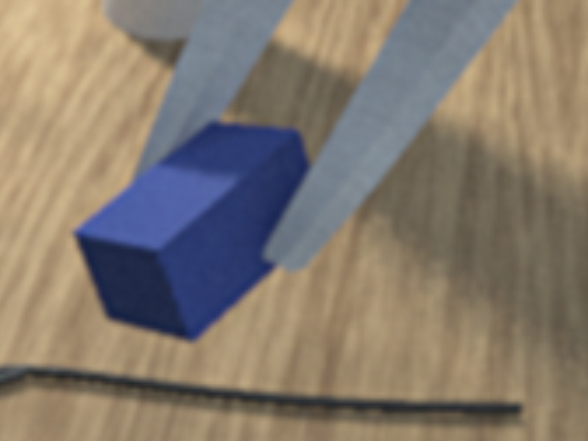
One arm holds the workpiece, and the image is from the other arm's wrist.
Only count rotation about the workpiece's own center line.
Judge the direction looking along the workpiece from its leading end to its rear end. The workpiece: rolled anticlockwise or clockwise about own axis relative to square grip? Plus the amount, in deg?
22° anticlockwise
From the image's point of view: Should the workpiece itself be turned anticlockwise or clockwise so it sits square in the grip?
clockwise
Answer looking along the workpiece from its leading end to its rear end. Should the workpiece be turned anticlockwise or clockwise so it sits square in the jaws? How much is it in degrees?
22° clockwise
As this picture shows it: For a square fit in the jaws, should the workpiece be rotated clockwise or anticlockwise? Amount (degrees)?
22° clockwise
